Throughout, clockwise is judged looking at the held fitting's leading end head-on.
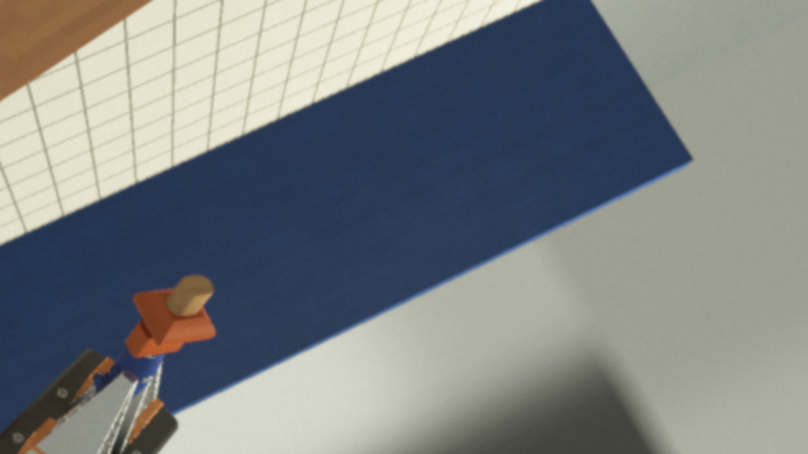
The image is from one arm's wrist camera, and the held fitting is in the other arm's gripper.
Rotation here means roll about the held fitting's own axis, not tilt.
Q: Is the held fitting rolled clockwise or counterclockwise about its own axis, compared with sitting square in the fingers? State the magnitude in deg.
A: 30° clockwise
